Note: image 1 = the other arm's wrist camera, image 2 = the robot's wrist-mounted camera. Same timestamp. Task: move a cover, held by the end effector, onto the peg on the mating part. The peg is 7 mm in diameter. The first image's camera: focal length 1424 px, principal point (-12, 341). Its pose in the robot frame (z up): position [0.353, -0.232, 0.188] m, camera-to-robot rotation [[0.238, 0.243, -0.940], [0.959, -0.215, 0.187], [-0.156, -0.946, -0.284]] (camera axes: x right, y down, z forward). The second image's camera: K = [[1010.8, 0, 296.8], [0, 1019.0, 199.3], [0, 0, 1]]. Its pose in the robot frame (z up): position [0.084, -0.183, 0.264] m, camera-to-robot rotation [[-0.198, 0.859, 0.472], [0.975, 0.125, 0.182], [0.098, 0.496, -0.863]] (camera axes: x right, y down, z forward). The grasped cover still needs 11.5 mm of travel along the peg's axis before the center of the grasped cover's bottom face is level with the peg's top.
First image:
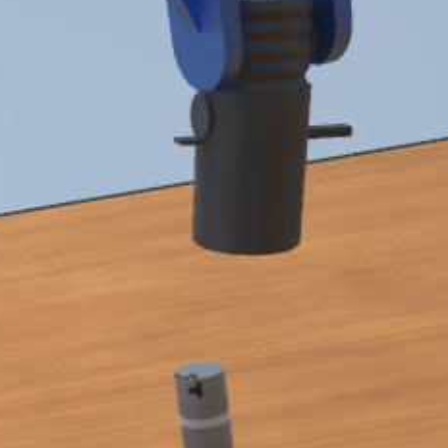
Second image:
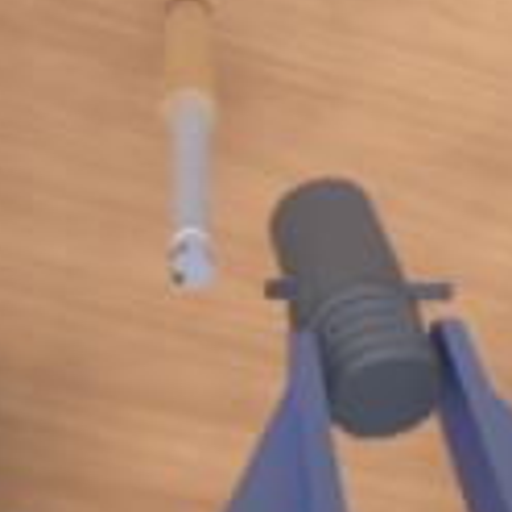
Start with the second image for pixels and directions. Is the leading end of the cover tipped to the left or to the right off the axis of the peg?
left

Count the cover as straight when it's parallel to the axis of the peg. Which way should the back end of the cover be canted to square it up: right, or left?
It should be canted left.

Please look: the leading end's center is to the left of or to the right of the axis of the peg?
right

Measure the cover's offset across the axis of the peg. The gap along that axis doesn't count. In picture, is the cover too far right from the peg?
Yes

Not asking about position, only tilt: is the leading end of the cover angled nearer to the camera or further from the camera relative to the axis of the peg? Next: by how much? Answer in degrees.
nearer, 7°

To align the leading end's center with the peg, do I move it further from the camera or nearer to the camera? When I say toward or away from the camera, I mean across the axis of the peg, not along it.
further

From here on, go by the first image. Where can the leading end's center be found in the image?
(245, 240)

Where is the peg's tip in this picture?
(198, 370)

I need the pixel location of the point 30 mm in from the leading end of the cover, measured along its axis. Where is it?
(256, 38)

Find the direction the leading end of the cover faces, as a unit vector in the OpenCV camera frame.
[0.01, 0.94, 0.34]

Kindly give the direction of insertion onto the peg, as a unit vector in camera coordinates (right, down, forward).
[0.16, 0.95, 0.28]

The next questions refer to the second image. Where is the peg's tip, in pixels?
(191, 270)

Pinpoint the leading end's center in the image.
(321, 221)

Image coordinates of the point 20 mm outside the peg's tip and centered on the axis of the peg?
(192, 346)

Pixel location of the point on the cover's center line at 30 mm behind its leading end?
(374, 364)

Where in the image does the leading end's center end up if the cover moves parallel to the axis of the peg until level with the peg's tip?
(312, 183)

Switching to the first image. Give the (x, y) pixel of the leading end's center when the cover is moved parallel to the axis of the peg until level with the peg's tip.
(253, 313)

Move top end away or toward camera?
away

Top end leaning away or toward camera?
toward

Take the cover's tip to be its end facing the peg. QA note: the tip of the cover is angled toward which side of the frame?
Left

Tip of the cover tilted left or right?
Left
